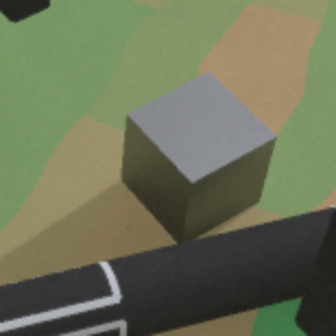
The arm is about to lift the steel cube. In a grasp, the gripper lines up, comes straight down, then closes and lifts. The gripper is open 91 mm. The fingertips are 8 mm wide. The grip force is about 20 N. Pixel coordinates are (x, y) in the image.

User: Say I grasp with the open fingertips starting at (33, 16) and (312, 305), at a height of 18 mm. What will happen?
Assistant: It's held firmly, and lifts cleanly.
